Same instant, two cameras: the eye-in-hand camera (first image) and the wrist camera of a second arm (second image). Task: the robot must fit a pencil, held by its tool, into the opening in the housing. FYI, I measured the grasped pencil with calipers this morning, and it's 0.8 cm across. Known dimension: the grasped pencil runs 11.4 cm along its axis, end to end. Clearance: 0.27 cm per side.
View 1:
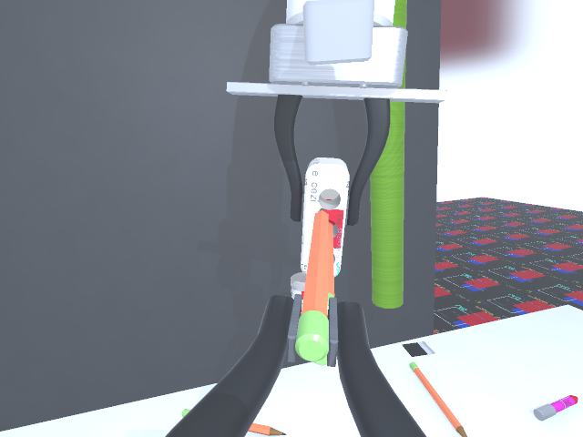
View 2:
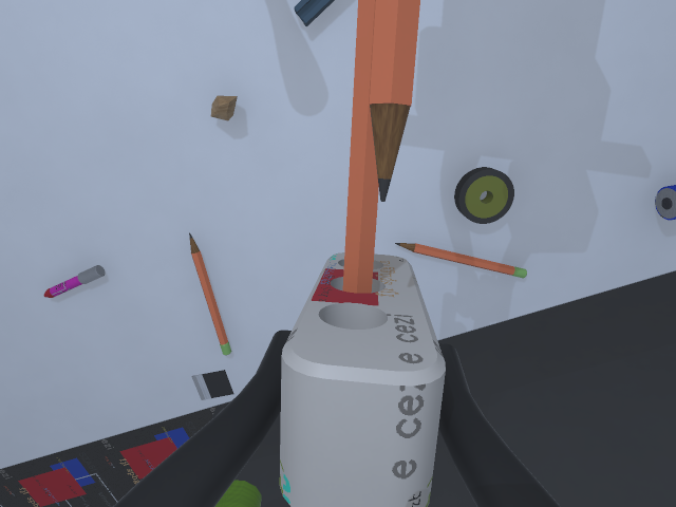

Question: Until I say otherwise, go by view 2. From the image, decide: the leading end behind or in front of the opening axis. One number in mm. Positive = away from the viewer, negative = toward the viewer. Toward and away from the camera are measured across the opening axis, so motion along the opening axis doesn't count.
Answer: -1
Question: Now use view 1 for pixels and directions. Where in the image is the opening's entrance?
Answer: (329, 199)
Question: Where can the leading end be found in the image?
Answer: (322, 208)
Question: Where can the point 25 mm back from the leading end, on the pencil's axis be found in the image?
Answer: (321, 223)
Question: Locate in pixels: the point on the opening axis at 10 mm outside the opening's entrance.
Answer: (329, 203)
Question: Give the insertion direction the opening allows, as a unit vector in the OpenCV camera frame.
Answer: [0.11, -0.32, 0.94]
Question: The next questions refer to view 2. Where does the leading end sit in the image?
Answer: (382, 201)
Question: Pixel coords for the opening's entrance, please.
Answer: (353, 315)
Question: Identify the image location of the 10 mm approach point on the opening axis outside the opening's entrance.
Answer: (356, 265)
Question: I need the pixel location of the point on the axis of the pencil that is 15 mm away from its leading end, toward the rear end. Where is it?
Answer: (389, 113)
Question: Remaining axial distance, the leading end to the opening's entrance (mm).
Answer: 22 mm
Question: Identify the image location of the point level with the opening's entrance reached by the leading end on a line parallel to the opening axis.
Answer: (374, 318)
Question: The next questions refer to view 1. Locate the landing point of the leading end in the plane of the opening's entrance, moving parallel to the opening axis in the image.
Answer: (322, 197)
